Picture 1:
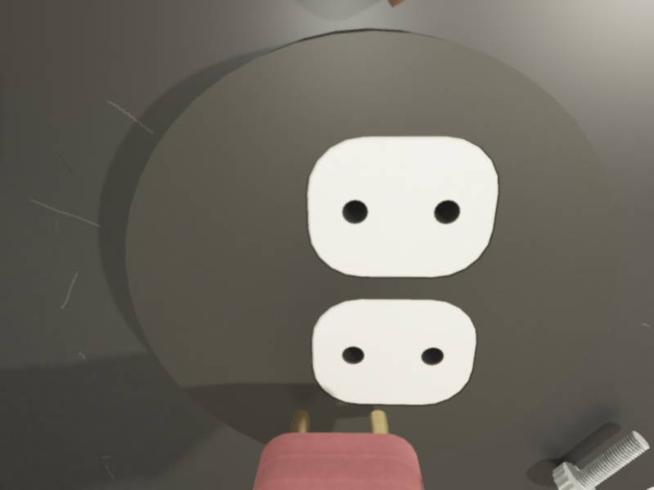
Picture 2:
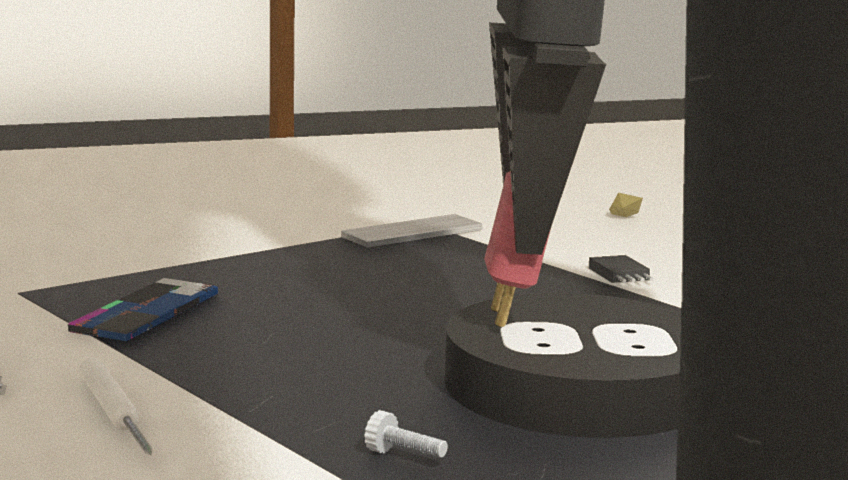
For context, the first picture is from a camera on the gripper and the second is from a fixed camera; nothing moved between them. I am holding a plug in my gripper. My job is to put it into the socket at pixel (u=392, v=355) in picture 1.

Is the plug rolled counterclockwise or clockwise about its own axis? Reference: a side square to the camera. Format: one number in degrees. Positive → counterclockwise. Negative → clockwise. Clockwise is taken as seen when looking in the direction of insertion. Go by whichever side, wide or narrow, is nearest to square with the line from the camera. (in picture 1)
1

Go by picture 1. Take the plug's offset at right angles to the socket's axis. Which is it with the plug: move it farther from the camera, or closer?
Move it closer to the camera, 15.4 mm.

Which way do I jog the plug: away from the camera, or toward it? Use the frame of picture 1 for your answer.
toward

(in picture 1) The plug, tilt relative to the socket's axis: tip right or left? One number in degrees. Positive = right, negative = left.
-1

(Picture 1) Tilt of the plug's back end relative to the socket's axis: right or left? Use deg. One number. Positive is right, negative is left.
1

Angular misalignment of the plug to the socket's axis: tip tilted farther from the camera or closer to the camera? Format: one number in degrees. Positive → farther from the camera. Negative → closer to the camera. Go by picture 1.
11

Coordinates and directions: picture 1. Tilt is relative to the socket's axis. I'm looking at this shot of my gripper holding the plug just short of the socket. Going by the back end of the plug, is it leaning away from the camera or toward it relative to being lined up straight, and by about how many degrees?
Toward the camera, 11°

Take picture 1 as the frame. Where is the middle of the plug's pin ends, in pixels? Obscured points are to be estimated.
(339, 416)

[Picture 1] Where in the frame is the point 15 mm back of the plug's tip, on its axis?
(339, 456)

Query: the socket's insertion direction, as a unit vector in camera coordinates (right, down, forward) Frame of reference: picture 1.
[0.04, -0.43, 0.90]

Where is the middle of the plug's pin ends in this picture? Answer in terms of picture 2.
(497, 317)

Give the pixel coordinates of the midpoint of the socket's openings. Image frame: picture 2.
(540, 337)

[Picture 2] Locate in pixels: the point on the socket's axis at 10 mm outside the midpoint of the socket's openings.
(542, 313)

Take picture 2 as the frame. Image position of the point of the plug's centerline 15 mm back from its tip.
(506, 283)

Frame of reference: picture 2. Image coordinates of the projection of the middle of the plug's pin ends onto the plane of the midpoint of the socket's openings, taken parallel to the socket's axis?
(497, 326)

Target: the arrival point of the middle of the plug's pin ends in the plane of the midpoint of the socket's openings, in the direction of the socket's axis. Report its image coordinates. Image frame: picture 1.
(339, 406)

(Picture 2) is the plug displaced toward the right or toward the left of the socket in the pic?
toward the left

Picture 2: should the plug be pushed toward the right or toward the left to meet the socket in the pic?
toward the right

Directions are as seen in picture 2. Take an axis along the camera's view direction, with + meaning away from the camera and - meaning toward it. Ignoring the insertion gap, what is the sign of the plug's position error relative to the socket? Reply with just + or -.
+

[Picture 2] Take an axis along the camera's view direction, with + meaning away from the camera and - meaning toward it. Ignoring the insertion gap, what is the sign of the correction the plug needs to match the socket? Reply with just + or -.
-
